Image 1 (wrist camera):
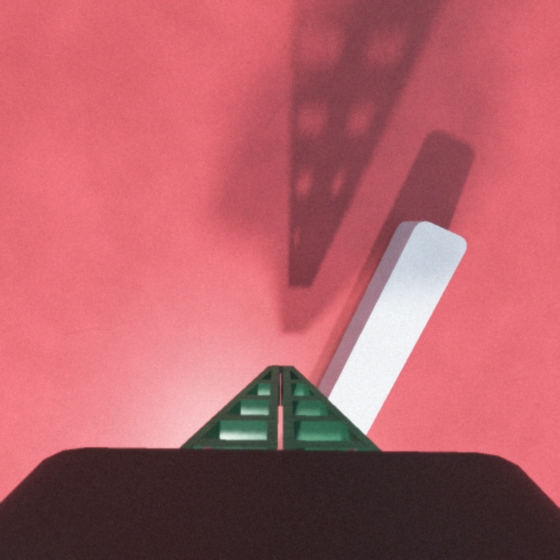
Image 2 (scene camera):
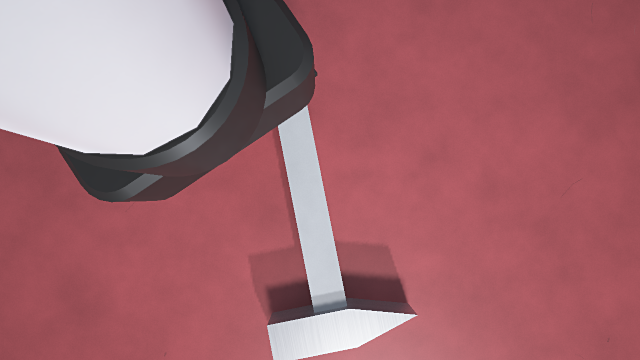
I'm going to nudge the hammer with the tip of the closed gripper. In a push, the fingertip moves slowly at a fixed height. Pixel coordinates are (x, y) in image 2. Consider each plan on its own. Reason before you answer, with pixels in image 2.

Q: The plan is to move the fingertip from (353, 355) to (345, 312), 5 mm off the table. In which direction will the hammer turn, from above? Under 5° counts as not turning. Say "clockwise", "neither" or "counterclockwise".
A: Center of mass: (325, 305)
Looking along the push, its line passes 14 mm right of the center of mass.
Pushing on the right turns it counterclockwise.
Answer: counterclockwise

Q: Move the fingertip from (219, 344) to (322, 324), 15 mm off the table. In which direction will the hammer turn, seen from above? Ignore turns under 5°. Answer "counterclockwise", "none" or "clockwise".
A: Center of mass: (325, 305)
Looking along the push, its line passes 13 mm right of the center of mass.
Pushing on the right turns it counterclockwise.
Answer: counterclockwise

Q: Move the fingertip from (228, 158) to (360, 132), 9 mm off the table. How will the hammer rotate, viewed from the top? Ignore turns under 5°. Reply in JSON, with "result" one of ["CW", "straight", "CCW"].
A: Center of mass: (325, 305)
Looking along the push, its line passes 130 mm left of the center of mass.
Pushing on the left turns it clockwise.
Answer: {"result": "CW"}

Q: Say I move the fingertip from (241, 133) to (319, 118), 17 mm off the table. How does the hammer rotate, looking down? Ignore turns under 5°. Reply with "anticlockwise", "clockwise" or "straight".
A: Center of mass: (325, 305)
Looking along the push, its line passes 147 mm left of the center of mass.
Pushing on the left turns it clockwise.
Answer: clockwise

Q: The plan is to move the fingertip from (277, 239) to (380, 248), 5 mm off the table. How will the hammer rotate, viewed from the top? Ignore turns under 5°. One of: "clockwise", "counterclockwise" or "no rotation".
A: Center of mass: (325, 305)
Looking along the push, its line passes 47 mm left of the center of mass.
Pushing on the left turns it clockwise.
Answer: clockwise

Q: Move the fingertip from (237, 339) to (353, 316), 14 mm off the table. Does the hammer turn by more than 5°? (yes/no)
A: Center of mass: (325, 305)
Looking along the push, its line passes 13 mm right of the center of mass.
Pushing on the right turns it counterclockwise.
Answer: yes
